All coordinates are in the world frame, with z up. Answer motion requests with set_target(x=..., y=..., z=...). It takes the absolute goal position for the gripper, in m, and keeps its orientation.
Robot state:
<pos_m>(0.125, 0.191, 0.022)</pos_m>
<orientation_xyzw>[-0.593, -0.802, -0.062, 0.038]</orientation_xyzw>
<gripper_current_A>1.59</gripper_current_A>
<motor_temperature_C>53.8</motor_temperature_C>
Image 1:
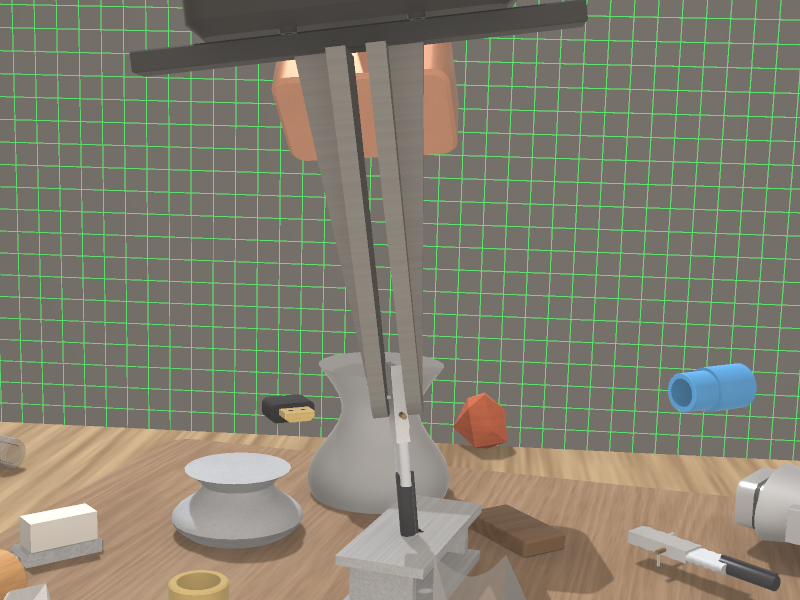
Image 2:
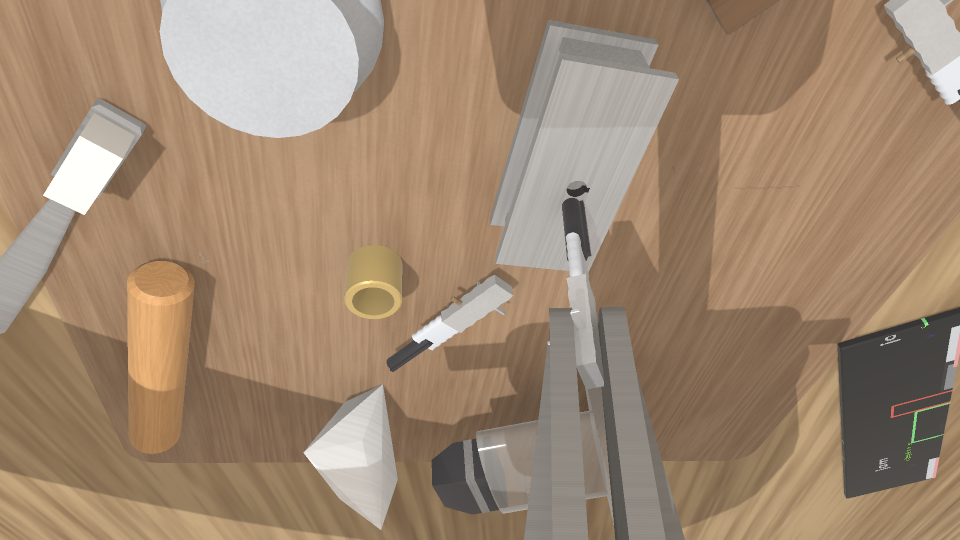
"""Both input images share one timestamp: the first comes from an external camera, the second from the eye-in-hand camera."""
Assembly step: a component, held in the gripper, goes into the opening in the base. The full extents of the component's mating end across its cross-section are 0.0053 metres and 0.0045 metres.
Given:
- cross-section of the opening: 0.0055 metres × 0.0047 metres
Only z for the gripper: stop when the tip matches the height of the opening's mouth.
set_target(x=0.125, y=0.191, z=0.022)
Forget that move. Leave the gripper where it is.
set_target(x=0.125, y=0.191, z=0.022)
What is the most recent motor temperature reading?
53.8 C
